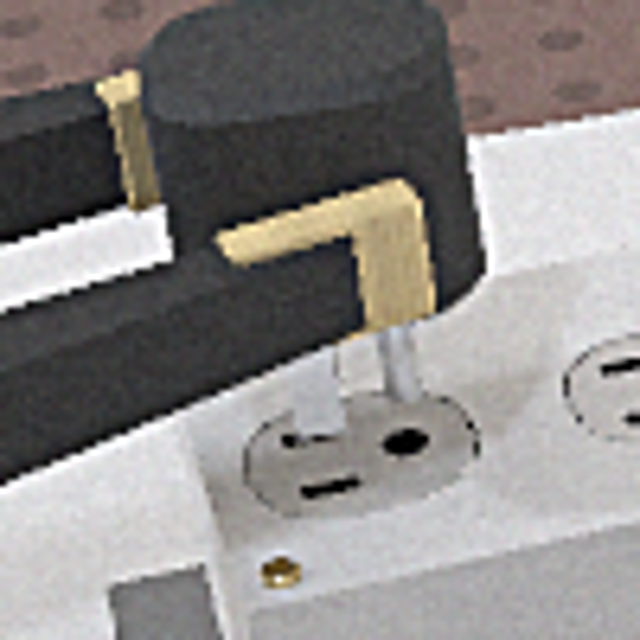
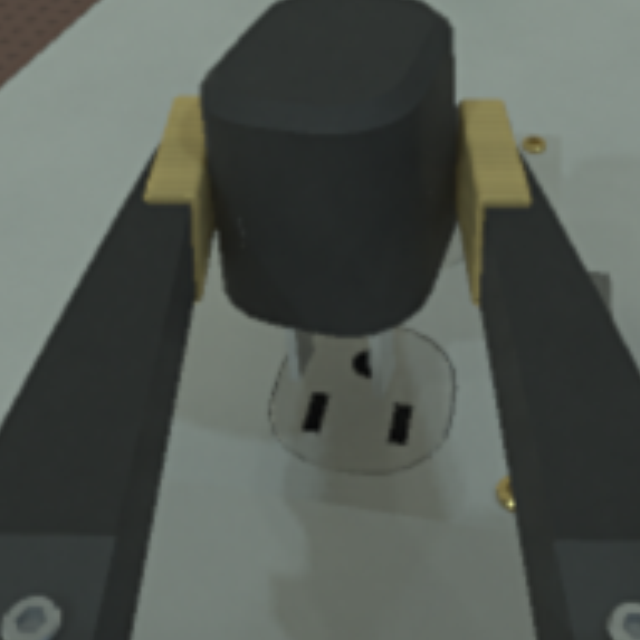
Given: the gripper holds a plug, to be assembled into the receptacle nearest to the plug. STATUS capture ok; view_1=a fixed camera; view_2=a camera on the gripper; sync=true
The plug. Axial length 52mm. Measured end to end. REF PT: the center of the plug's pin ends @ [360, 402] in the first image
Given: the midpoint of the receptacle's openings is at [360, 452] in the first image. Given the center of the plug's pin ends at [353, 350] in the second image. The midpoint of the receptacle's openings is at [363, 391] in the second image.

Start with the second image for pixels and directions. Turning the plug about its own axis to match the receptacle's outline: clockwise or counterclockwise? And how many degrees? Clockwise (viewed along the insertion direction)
counterclockwise, 7°
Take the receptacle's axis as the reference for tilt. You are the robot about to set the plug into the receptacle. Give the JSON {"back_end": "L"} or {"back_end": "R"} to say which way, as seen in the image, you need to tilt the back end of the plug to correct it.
{"back_end": "R"}
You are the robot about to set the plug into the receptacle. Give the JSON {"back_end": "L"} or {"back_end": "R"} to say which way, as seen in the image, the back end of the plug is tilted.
{"back_end": "L"}
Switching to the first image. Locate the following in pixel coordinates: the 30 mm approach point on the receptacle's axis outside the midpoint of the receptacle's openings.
[323, 256]
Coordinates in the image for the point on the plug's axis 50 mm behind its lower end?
[293, 56]
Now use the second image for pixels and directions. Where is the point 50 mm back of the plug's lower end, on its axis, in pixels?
[330, 55]
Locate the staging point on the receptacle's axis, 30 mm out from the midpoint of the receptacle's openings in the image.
[360, 227]
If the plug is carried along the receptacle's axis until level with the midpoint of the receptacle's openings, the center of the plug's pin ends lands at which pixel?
[354, 384]
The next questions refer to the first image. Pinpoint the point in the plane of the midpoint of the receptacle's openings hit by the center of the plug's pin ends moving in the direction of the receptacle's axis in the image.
[367, 443]
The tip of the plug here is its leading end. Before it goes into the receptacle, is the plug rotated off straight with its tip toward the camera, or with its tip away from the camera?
It's rotated with its tip toward the camera.
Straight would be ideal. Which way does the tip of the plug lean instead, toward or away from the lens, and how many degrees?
Toward the lens, 2°
